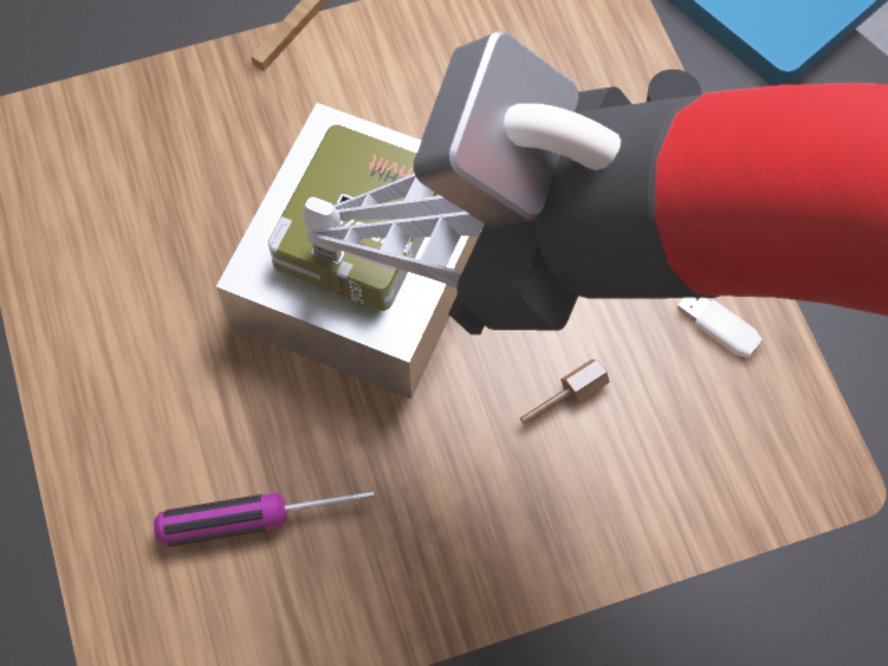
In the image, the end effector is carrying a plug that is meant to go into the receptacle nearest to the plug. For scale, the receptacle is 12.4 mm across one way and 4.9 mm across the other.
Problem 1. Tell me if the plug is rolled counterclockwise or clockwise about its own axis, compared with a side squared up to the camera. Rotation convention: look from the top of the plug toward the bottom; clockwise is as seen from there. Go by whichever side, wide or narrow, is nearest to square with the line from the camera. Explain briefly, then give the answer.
Across its bottom, its midline runs from (315, 248) to (339, 257)
Square to the camera, that would run from (314, 254) to (340, 250)
So it's rolled about 34° clockwise
Answer: Clockwise
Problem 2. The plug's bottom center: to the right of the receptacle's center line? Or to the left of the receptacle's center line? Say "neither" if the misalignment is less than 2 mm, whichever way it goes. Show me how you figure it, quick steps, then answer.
Bottom at (327, 252), receptacle at (327, 252)
Gap along the axis ≈ 0.2 mm
Pushed straight in, it lands at (327, 252)
Its miss has a component of 0.1 px right
Scale that way ≈ 2.2 px/mm
Offset = 0.1 / 2.2 = 0.0 mm
Answer: neither
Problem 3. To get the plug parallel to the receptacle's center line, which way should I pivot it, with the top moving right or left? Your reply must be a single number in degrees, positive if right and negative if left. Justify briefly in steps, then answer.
Bottom at (327, 252)
30 mm back along its center line: (322, 220)
If it were straight, that would be at (322, 220)
The difference has a component of 0.1 px right
At about 2.31 px/mm, that's 0.1 / 2.31 = 0.0 mm
Its top leans asin(0.0 / 30) = 0° that way
Answer: 0
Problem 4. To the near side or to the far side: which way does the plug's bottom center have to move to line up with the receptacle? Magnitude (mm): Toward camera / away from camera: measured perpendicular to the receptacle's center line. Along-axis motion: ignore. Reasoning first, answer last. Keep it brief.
Bottom at (327, 252), receptacle at (327, 252)
Gap along the axis ≈ 0.2 mm
Pushed straight in, it lands at (327, 252)
Its miss has a component of 0.1 px to the far side
Scale that way ≈ 1.95 px/mm
Offset = 0.1 / 1.95 = 0.1 mm
Answer: Near side, 0.1 mm
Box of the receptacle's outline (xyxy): [313, 243, 342, 262]
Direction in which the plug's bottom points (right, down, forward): [0.00, 0.41, 0.91]
